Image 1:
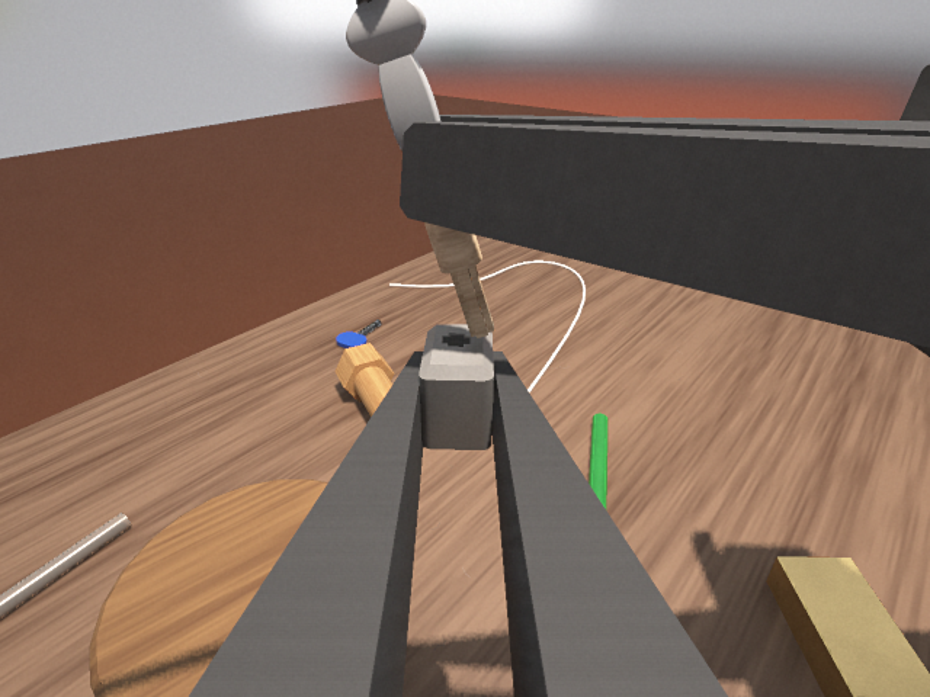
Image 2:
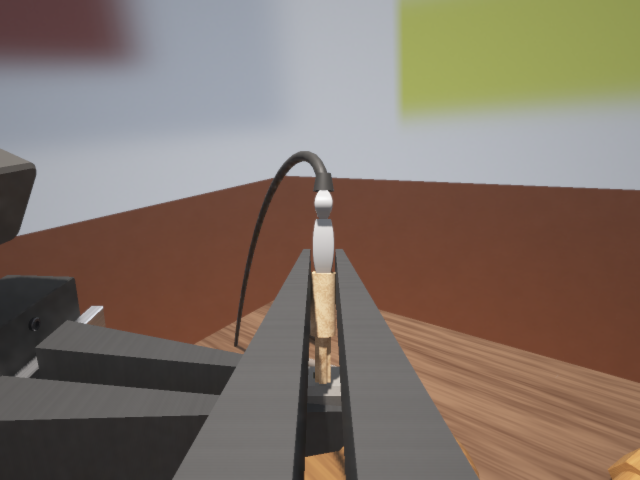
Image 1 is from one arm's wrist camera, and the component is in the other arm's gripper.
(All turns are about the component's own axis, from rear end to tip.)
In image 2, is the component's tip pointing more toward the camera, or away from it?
Away

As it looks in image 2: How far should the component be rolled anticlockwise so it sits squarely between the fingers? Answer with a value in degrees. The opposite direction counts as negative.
0
